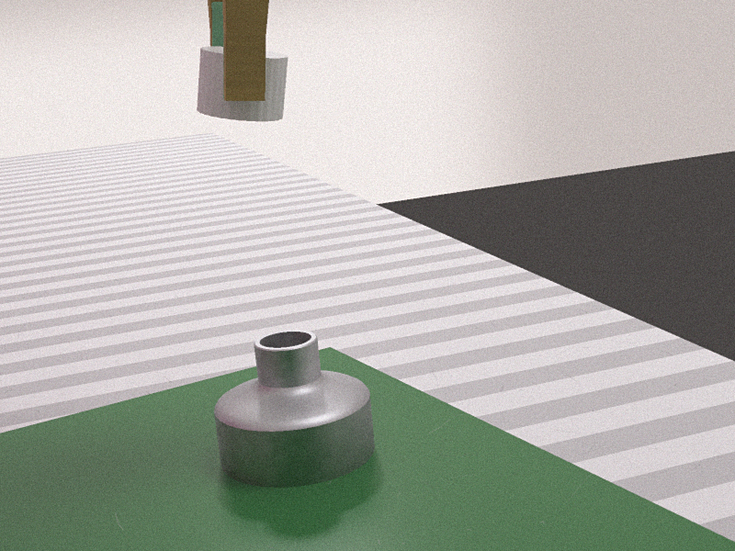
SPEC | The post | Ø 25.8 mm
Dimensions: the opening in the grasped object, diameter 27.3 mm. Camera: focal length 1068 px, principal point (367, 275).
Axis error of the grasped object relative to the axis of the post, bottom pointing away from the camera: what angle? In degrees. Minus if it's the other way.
3
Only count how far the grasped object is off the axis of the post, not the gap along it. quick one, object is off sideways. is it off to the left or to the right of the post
to the left
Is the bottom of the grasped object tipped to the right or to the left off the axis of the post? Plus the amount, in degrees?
Left, 11°
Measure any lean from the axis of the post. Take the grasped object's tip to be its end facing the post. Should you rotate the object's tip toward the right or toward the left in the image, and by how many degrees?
Toward the right, 11°
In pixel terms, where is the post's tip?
(285, 339)
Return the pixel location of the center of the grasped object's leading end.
(240, 113)
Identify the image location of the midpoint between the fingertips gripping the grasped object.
(236, 96)
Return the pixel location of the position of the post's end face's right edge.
(315, 335)
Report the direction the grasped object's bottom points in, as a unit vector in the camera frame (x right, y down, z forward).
[-0.11, 0.95, 0.28]
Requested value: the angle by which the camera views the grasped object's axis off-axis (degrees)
81°
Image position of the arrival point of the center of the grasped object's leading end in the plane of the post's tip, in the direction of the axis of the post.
(266, 341)
